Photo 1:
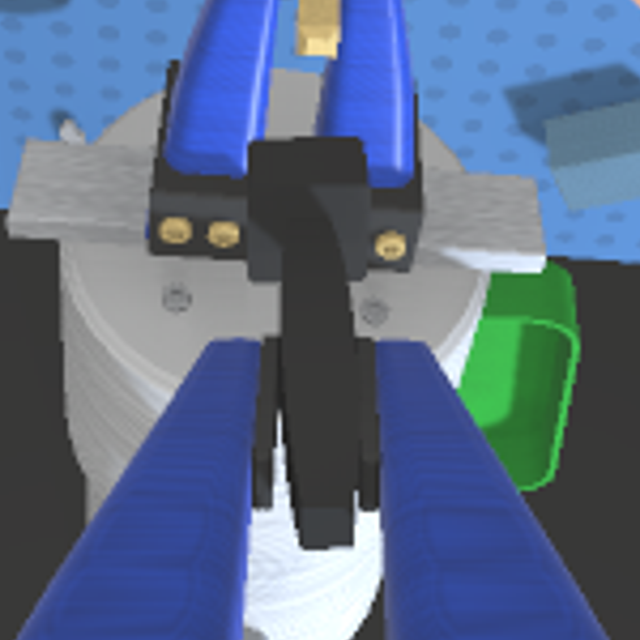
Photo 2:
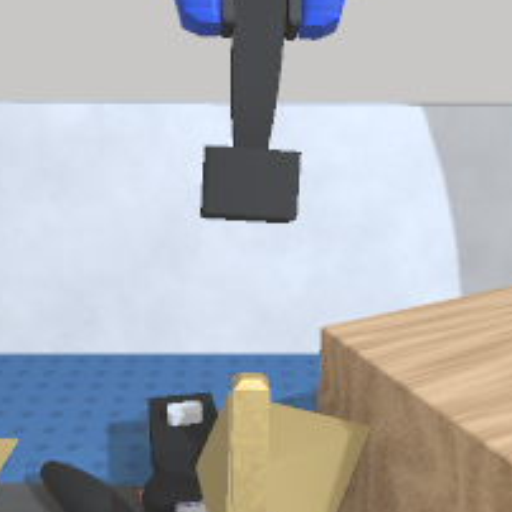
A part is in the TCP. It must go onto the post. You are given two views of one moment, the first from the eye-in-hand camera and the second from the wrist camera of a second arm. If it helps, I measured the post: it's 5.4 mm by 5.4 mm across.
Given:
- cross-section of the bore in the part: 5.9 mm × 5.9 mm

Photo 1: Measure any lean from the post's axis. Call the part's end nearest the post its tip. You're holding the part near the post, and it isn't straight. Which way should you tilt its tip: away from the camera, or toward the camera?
toward
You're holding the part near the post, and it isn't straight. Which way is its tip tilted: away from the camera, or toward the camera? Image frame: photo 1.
away
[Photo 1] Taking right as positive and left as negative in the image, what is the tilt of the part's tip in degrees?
-3°
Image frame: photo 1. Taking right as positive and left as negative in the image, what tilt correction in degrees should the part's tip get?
3°
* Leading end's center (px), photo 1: [305, 183]
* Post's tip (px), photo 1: [317, 47]
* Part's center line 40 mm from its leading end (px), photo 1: [323, 455]
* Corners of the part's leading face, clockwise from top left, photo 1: [248, 136], [364, 135], [359, 229], [247, 230]
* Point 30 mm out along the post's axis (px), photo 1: [314, 228]
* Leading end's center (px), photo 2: [246, 219]
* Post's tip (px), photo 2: [250, 375]
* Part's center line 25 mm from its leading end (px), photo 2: [256, 43]
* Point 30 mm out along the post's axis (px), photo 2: [255, 177]
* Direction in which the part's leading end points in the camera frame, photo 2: [-0.06, 1.00, 0.04]
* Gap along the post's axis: 23.9 mm
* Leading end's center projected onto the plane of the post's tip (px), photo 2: [243, 374]
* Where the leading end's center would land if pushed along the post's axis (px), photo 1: [308, 44]
